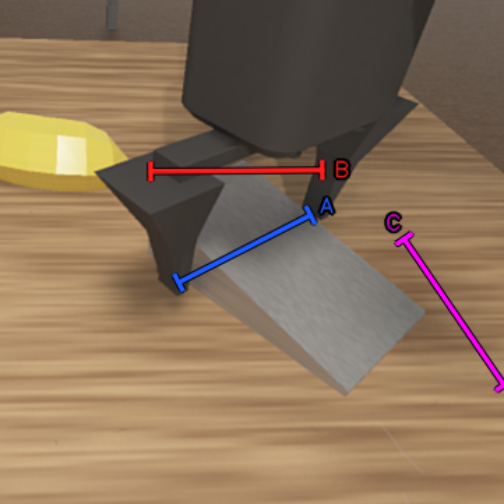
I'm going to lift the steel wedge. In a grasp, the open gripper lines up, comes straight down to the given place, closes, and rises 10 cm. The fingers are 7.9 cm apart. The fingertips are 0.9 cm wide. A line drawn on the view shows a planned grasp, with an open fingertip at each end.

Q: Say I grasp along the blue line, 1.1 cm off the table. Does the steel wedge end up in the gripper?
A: Yes.
